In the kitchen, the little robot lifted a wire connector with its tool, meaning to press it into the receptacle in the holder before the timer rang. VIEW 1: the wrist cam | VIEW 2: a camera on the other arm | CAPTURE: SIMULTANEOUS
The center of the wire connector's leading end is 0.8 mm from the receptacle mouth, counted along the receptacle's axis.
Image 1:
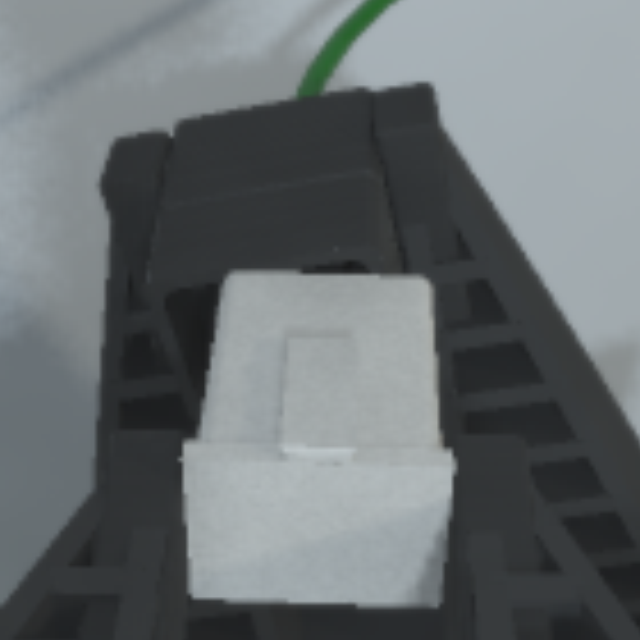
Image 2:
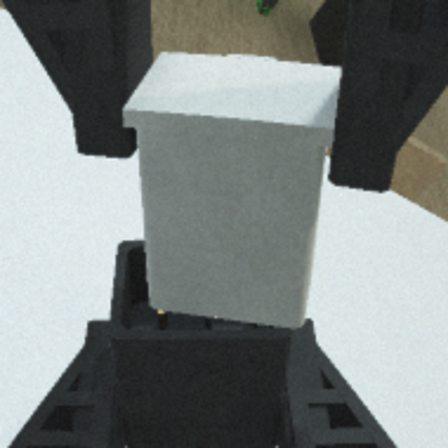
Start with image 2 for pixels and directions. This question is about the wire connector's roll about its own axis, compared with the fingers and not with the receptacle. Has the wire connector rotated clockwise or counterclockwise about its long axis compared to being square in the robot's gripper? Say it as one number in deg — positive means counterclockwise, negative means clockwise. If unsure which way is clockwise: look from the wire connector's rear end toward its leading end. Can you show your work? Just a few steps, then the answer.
Across its leading end, its midline runs from [161, 272] to [309, 291]
Square in the fingers, that would run from [161, 272] to [309, 291]
So it's rolled about 0°
So: 0

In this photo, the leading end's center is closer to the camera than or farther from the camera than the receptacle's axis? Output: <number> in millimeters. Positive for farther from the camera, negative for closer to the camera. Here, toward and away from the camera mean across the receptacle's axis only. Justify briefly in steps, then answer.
Image 2: leading end at [234, 281], receptacle at [199, 285]
Image 1: leading end at [326, 338], receptacle at [280, 338]
Let g be the gap along the axis, d the offset away from image 2's camera, and s the offset to the right in image 2
s ≈ 4.4 mm
In image 2 it looks 0.4 mm out along the axis: 0.71 g + 0.71 d - 0.02 s = 0.4
In image 1 it looks -0.2 mm out along the axis: 0.63 g - 0.75 d - 0.18 s = -0.2
Solving: g = 0.8 mm, d = -0.1 mm
So: -0.1

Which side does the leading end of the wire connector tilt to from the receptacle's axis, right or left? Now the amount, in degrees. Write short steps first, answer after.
Leading end at [234, 281]
20 mm back along its center line: [238, 141]
If it were straight, that would be at [239, 148]
The difference has a component of 1.3 px left
At about 9.34 px/mm, that's 1.3 / 9.34 = 0.1 mm
Its rear end leans asin(0.1 / 20) = 0° that way
So: 0 degrees

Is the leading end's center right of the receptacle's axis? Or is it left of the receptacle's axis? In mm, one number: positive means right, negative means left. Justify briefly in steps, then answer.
Leading end at [234, 281], receptacle at [199, 285]
Gap along the axis ≈ 0.8 mm
Pushed straight in, it lands at [234, 286]
Its miss has a component of 34.8 px right
Scale that way ≈ 7.93 px/mm
Offset = 34.8 / 7.93 = 4.4 mm
So: 4.4

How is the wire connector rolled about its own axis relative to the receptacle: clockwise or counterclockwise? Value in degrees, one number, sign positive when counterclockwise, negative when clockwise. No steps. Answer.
-12

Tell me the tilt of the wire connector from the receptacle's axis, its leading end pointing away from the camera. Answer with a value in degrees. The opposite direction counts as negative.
-4

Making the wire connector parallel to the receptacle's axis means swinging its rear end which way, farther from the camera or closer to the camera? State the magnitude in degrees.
Closer, 4 degrees
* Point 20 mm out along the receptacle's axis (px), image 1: [271, 490]
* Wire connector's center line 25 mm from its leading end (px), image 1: [317, 520]
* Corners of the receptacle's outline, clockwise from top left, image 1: [159, 292], [366, 258], [395, 382], [201, 411]
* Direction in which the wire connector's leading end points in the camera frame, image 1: [0.06, -0.64, 0.76]
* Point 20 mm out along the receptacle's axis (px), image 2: [198, 154]
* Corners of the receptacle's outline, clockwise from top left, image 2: [127, 246], [271, 245], [281, 329], [119, 330]
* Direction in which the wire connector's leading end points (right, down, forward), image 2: [0.02, 0.69, 0.72]
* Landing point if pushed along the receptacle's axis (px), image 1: [326, 332]

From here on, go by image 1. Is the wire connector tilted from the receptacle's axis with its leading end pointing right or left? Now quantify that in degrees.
Right, 1 degree
